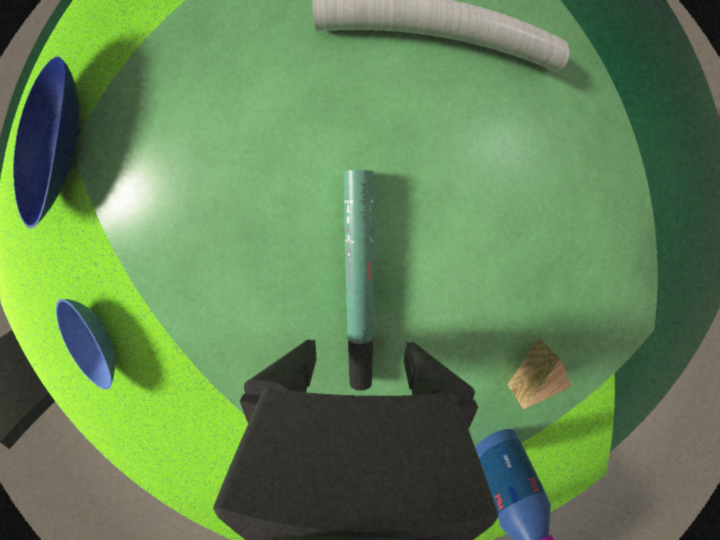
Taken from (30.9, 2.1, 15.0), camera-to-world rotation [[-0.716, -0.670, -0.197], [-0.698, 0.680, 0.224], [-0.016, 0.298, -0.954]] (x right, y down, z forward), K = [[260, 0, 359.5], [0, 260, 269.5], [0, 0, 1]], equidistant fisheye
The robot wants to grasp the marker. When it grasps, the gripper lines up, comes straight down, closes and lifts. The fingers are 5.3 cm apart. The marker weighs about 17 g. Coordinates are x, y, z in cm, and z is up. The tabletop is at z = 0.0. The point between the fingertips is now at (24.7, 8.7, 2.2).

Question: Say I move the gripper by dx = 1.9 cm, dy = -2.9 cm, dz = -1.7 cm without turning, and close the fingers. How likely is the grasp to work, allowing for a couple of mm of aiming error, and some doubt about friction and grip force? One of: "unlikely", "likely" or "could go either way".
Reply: likely

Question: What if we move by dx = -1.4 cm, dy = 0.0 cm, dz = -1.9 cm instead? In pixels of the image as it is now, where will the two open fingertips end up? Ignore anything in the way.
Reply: (336, 346) and (414, 347)
